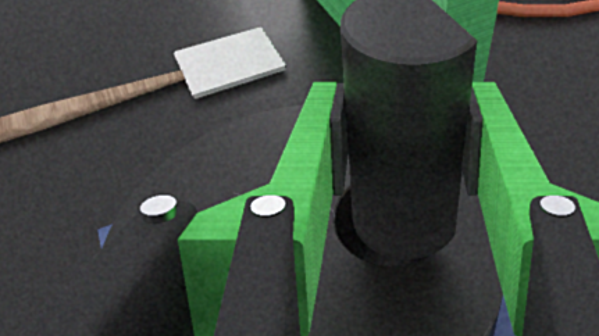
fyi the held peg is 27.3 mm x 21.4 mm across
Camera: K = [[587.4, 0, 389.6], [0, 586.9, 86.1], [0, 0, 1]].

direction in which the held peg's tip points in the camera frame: [0.00, 0.77, 0.63]

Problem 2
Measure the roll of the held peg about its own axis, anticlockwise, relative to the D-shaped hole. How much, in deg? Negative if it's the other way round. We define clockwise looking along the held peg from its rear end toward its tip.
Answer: -0.7

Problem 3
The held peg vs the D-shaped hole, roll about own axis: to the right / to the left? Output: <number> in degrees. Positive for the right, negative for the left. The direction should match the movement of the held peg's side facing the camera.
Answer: -0.7

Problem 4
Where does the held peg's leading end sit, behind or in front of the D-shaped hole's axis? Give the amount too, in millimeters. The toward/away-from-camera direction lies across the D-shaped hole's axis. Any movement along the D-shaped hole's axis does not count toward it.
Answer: in front, 5.7 mm

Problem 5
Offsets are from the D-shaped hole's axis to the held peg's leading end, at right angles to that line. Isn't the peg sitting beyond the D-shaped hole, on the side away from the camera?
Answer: No
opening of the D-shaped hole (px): (391, 215)
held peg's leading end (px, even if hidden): (405, 215)
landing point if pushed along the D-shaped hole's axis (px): (405, 233)
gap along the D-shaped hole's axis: 7.3 mm
